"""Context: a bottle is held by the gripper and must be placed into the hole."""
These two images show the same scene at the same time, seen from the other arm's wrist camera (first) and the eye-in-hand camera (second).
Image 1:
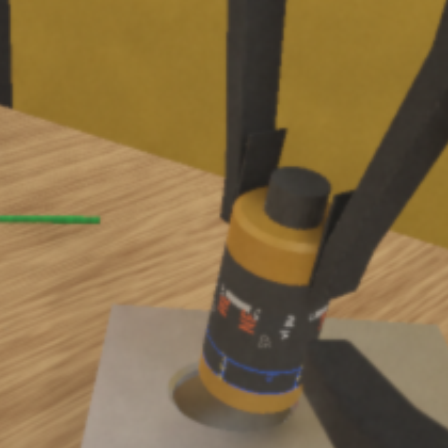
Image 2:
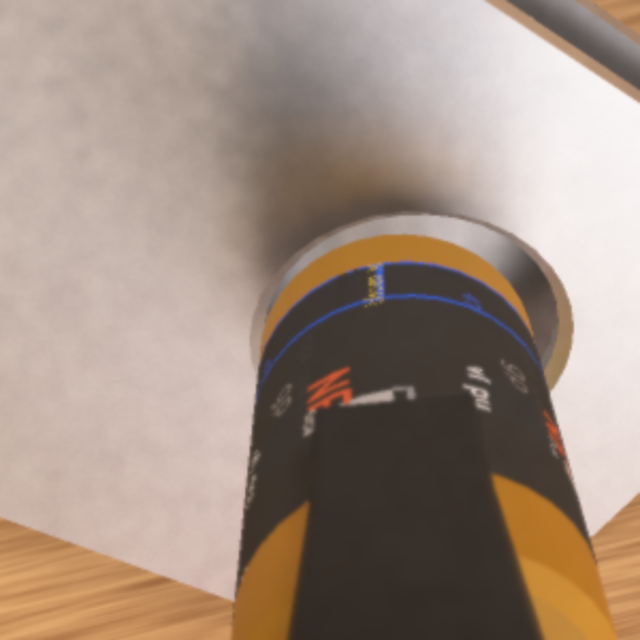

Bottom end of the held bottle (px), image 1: (249, 379)
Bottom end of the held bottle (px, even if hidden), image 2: (397, 350)
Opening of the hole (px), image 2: (414, 343)
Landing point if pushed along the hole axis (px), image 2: (395, 314)
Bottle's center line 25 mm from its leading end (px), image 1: (263, 325)
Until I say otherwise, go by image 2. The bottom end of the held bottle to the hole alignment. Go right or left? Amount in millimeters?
2.5 mm right
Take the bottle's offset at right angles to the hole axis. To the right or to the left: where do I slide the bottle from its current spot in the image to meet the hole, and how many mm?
To the right, 2.5 mm
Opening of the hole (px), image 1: (232, 392)
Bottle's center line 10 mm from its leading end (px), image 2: (401, 387)
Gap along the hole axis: 7.9 mm
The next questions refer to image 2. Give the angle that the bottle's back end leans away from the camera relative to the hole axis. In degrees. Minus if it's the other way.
-12
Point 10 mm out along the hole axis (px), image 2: (418, 389)
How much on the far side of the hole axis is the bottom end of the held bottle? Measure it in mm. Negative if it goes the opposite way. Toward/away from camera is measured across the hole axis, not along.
-5.7
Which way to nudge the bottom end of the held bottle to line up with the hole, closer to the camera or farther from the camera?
Farther
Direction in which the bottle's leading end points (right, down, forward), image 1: [-0.11, 0.84, 0.53]
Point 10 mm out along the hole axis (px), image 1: (234, 368)
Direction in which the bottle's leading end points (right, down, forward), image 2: [-0.15, -0.42, 0.89]
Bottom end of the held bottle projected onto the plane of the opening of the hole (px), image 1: (247, 398)
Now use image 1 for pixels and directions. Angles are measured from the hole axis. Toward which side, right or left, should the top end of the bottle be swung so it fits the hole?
left
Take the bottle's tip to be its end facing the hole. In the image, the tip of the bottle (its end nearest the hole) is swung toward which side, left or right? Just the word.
left
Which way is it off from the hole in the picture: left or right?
Right
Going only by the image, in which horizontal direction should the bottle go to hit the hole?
Leftward
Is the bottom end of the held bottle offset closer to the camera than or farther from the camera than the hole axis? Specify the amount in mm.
2.5 mm closer
